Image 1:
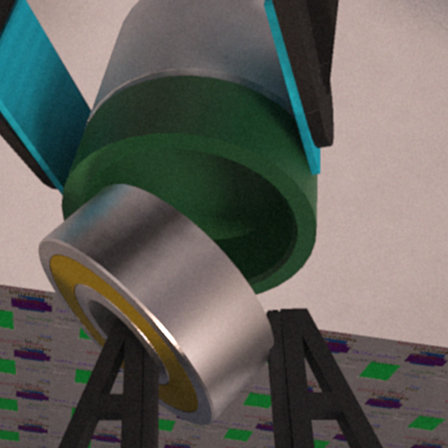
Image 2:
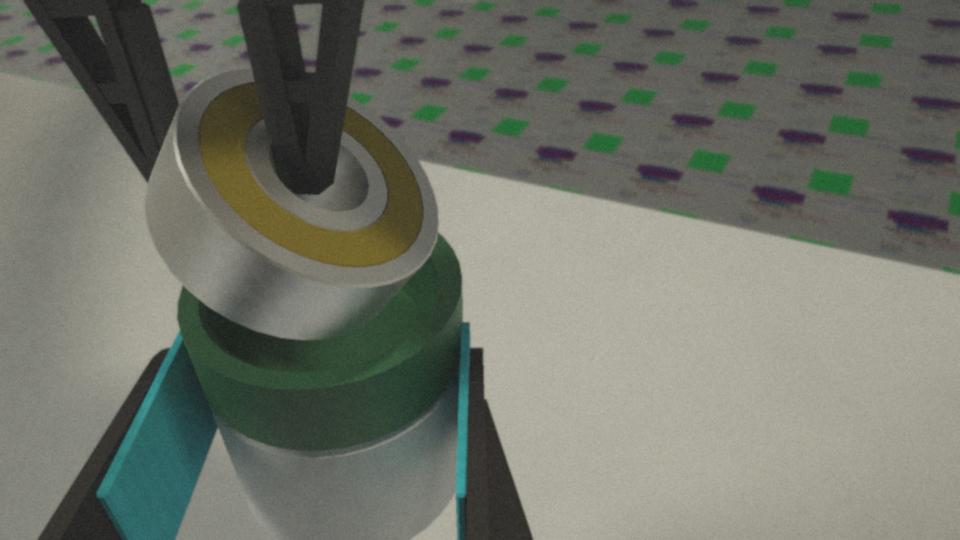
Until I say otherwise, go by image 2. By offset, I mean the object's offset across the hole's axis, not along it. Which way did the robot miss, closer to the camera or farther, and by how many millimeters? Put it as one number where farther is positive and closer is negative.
-3.5 mm
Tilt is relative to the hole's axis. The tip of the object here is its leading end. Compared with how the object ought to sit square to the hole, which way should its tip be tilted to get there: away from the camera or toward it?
Toward it
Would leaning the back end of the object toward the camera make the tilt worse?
Yes
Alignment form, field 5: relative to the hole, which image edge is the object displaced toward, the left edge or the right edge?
Left edge
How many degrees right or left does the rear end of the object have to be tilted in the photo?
29° left.
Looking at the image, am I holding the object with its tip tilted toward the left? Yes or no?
Yes
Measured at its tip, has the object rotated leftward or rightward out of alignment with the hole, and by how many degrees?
Leftward, 29°
